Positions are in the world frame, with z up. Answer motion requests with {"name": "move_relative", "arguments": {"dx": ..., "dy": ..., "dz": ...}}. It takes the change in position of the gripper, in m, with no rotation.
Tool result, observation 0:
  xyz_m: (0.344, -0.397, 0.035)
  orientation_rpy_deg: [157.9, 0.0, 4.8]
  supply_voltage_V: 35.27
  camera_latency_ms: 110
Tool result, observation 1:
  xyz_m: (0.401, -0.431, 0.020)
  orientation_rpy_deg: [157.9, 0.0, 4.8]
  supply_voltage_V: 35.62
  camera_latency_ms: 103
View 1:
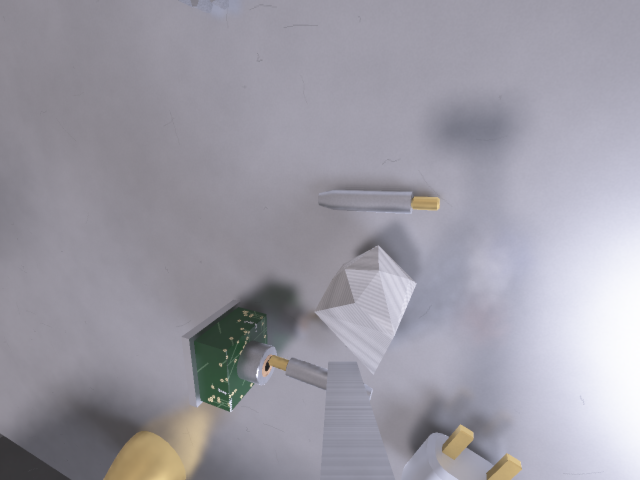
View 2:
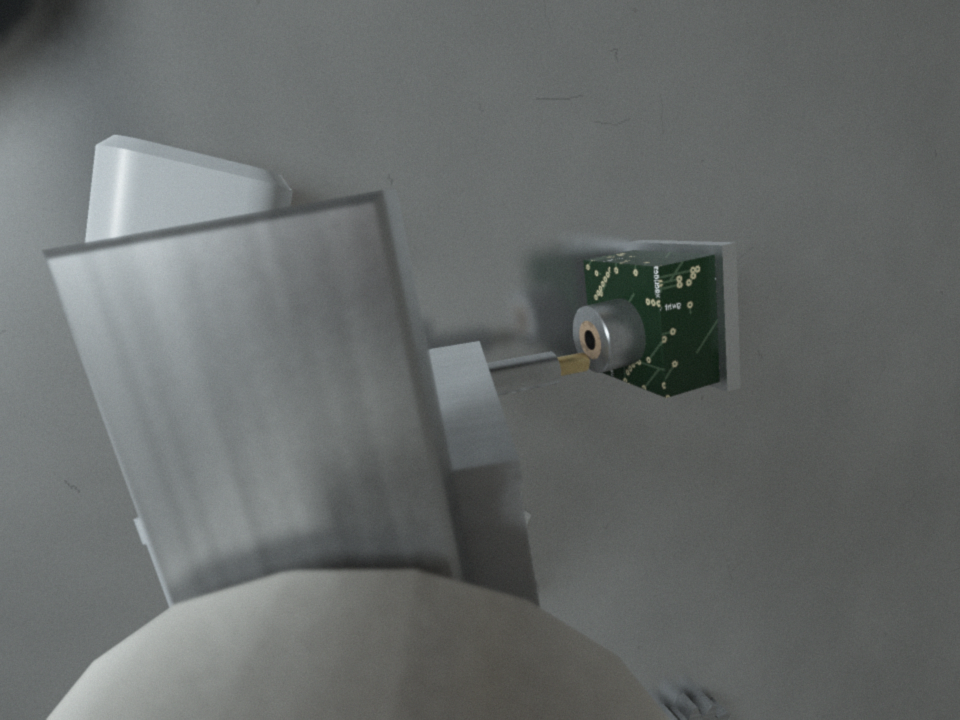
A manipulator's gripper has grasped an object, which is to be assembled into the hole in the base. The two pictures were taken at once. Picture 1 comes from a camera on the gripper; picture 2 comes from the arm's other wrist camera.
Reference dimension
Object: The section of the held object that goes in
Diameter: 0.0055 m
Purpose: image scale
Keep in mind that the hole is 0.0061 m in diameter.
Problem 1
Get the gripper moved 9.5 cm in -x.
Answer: {"name": "move_relative", "arguments": {"dx": -0.095, "dy": 0.000, "dz": 0.000}}
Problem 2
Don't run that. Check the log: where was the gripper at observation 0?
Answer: (0.344, -0.397, 0.035)
